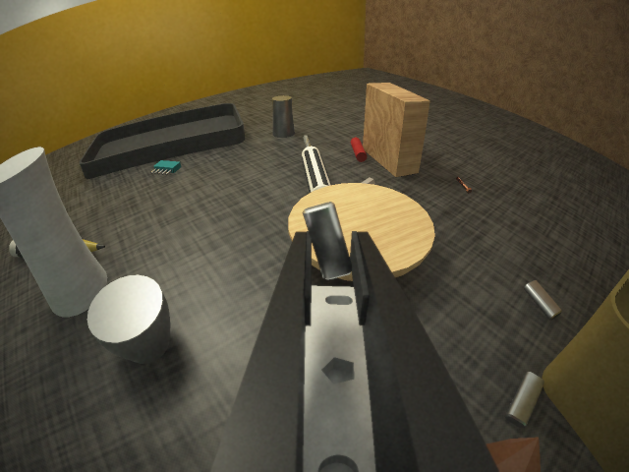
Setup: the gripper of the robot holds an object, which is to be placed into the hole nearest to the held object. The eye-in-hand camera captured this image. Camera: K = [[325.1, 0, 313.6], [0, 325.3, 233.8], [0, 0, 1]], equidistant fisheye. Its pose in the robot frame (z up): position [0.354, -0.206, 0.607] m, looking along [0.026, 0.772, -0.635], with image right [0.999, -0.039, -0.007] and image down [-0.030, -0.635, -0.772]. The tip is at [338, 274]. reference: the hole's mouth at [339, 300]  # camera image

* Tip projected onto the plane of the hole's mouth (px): [335, 315]
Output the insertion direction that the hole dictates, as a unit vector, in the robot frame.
[-0.02, -0.17, -0.99]
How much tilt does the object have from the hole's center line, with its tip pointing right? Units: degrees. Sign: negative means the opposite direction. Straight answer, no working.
+17.8
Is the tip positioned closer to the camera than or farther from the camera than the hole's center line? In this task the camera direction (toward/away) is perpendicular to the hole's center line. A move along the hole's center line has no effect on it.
Closer
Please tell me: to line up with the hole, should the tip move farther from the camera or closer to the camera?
Farther
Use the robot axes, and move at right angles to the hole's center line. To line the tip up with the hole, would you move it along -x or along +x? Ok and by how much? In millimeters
+x, 2 mm
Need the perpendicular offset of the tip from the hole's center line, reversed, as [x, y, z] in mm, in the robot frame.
[2.4, 10.4, -1.8]
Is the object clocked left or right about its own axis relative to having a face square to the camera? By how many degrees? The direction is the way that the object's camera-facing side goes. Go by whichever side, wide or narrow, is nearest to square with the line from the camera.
Left, 4.9 deg
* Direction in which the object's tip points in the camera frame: [0.29, 0.91, 0.30]
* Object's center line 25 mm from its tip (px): [320, 216]
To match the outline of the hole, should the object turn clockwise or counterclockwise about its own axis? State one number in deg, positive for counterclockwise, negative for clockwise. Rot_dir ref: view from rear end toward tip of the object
-3.1
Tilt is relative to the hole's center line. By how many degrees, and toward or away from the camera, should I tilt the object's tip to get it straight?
10.2 degrees, away from the camera.
